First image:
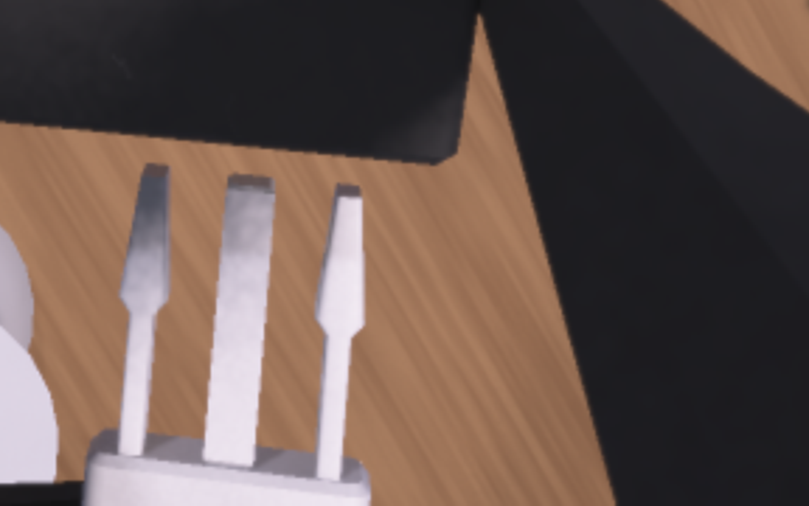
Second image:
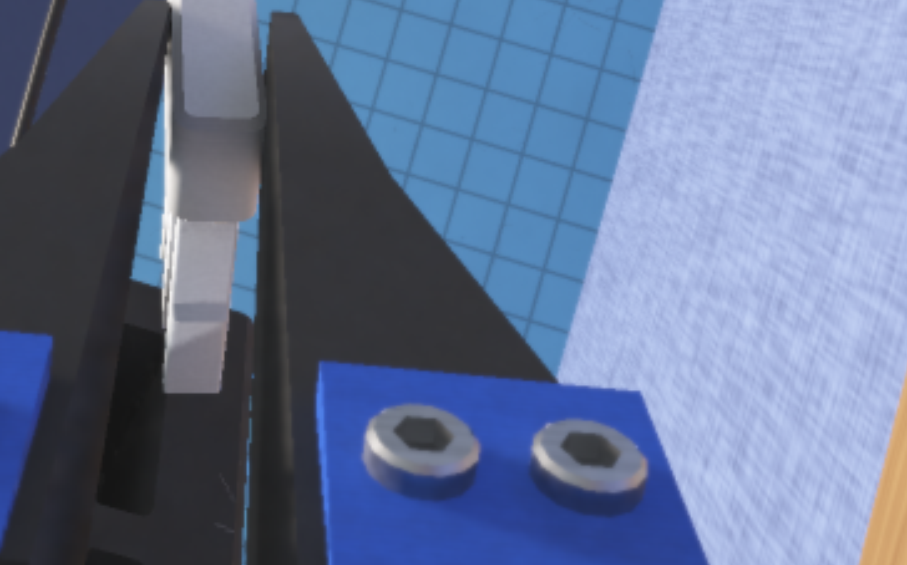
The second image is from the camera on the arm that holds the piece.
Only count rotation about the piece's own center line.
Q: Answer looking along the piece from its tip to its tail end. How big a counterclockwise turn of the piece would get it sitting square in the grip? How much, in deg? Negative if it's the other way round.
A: 6
